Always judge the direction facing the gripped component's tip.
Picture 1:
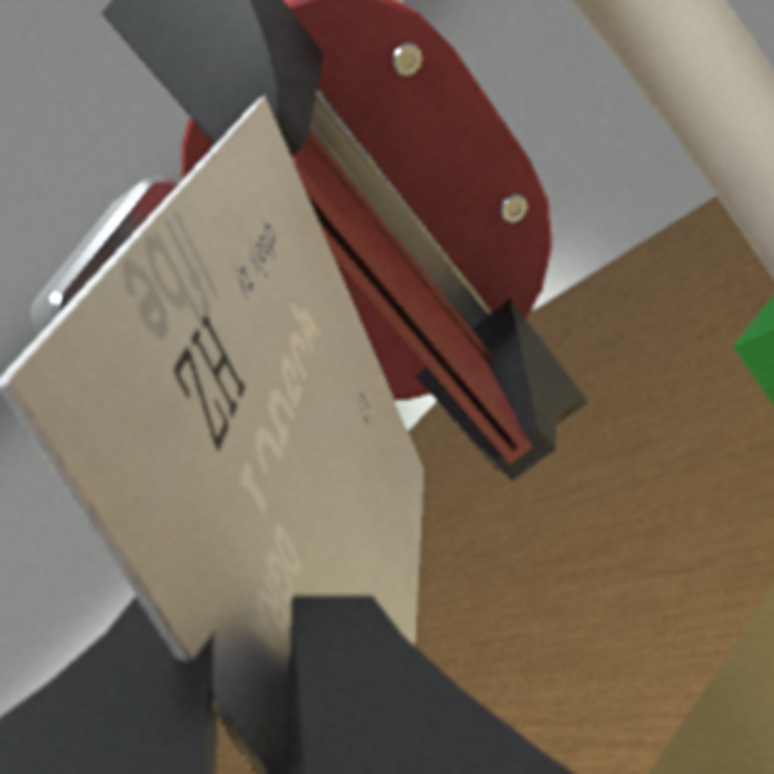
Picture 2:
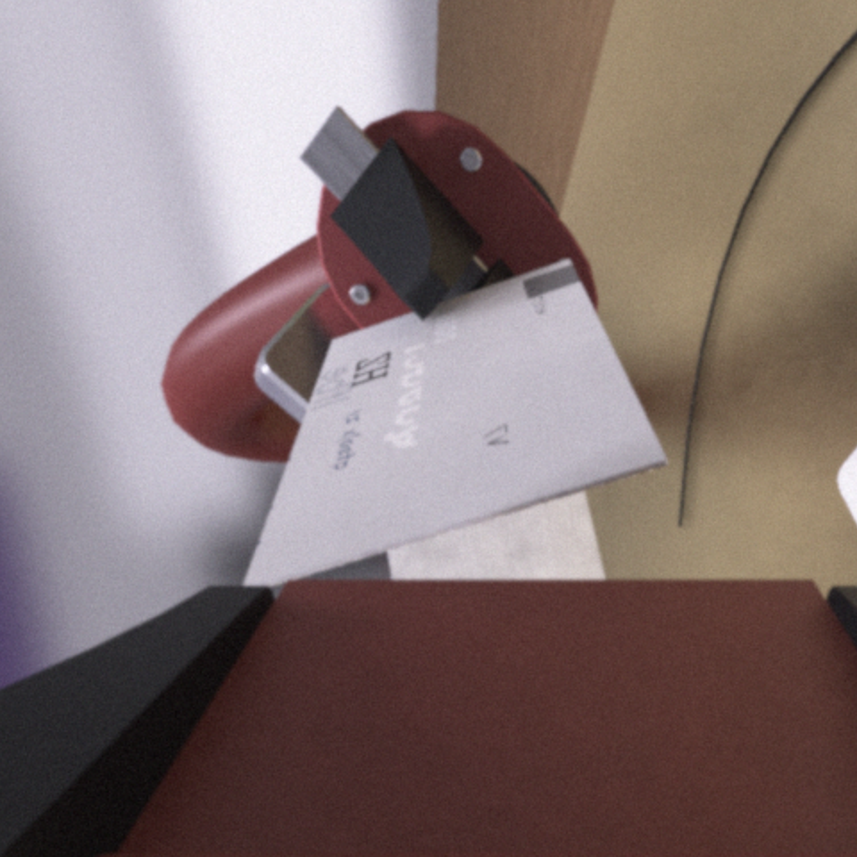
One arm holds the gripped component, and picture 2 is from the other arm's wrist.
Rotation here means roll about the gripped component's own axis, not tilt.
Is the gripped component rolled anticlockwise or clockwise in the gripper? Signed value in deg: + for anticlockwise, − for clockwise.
-27.5
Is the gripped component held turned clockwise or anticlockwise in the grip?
clockwise
